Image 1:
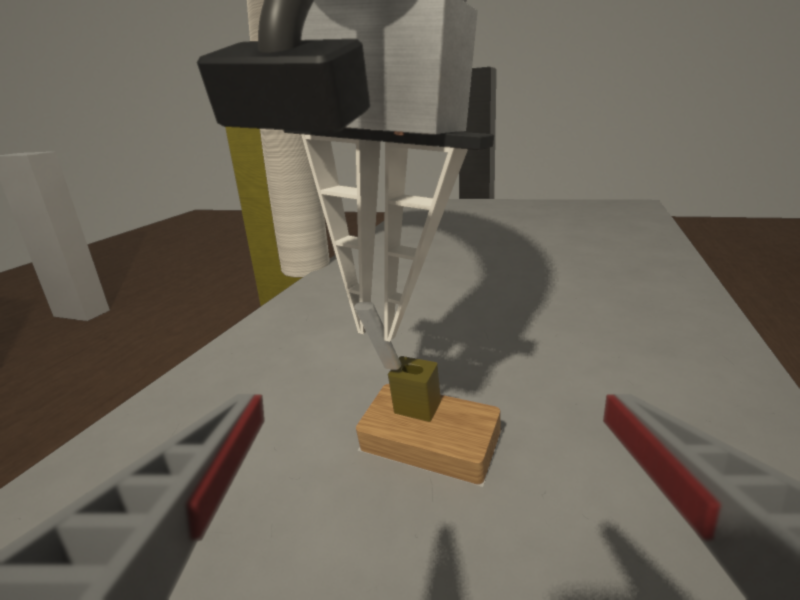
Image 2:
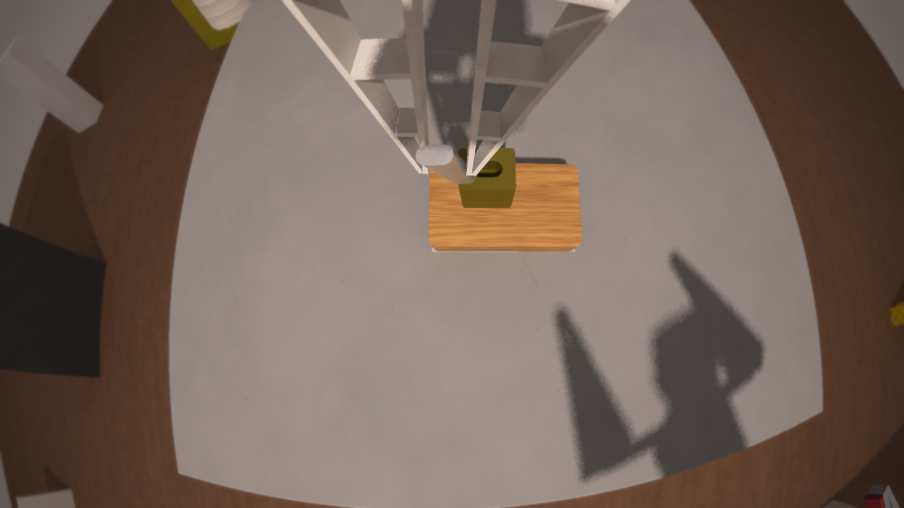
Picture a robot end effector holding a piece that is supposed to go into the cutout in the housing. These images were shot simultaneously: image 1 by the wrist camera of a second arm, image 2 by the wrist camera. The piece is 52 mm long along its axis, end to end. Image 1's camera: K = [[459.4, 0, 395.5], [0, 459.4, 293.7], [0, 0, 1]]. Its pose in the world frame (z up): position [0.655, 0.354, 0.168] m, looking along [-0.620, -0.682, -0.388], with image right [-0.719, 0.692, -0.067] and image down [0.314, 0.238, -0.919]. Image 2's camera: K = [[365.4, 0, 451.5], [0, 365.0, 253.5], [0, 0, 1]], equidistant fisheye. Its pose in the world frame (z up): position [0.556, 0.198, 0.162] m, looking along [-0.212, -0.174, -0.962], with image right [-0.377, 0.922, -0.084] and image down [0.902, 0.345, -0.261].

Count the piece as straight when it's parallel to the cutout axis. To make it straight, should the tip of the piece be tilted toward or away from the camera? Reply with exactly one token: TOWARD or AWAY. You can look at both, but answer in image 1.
TOWARD
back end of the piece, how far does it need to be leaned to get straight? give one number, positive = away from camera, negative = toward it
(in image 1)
+7°
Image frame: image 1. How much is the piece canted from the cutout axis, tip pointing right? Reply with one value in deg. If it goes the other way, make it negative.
12
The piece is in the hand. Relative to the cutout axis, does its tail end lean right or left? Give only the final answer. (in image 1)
Left
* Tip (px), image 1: [392, 365]
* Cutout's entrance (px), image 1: [412, 368]
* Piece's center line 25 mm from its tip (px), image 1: [379, 338]
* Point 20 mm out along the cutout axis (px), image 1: [409, 343]
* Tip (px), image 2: [463, 176]
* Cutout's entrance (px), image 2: [487, 168]
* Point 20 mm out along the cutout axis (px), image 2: [487, 151]
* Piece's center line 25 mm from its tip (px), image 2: [451, 167]
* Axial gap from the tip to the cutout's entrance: 5 mm
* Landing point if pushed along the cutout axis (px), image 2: [463, 180]
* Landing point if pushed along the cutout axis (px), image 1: [393, 371]
